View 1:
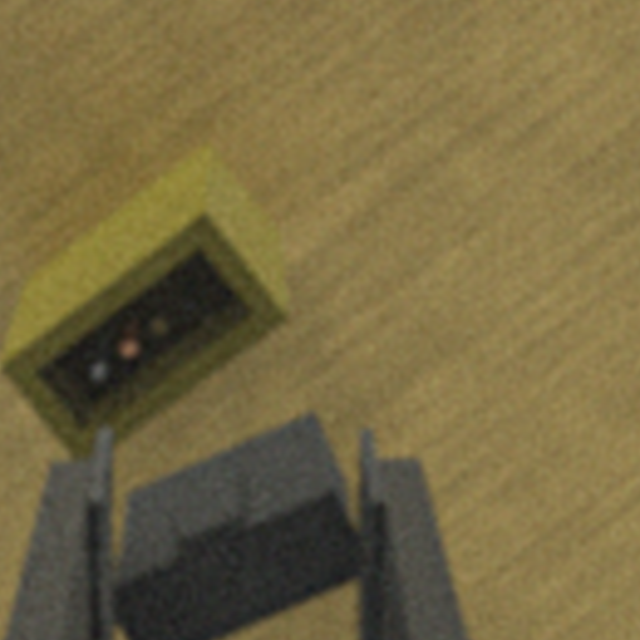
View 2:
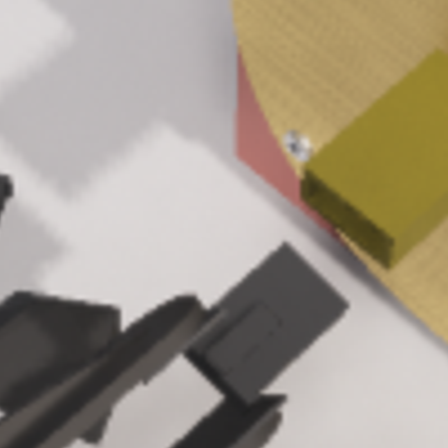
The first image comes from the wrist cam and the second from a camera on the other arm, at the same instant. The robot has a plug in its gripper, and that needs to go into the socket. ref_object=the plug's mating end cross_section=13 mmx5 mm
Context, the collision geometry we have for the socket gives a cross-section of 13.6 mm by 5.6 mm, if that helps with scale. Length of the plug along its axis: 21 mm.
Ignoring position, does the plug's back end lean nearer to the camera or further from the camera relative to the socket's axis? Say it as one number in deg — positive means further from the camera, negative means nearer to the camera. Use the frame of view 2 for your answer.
0
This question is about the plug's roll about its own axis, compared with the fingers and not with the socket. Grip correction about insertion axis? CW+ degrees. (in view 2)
+24°
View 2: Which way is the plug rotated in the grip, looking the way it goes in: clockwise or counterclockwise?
counterclockwise
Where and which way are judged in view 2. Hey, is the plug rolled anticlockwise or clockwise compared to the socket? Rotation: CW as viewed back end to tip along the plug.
clockwise
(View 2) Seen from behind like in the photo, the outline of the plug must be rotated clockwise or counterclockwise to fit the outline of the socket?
counterclockwise
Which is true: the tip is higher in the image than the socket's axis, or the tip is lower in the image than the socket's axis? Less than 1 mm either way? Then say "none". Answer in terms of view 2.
lower
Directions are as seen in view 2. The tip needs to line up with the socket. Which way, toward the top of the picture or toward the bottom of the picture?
up
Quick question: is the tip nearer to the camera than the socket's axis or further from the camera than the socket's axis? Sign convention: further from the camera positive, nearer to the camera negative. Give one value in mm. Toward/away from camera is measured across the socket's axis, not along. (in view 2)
9.5
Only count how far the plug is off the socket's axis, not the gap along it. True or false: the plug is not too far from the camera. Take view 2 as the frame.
False
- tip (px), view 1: x=236, y=484
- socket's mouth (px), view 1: x=143, y=342
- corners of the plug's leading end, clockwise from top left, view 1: x=127, y=491, x=314, y=408, x=346, y=478, x=160, y=560
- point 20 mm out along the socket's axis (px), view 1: x=133, y=417
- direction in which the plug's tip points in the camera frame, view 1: [-0.01, -0.23, 0.97]
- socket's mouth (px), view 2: x=345, y=218
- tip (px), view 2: x=315, y=277
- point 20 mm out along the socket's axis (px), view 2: x=243, y=309
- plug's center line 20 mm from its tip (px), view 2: x=215, y=367
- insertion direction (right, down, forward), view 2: [0.70, -0.62, 0.36]
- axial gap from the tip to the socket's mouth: 5.2 mm
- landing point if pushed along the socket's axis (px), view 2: x=340, y=255
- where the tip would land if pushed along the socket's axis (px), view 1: x=236, y=463
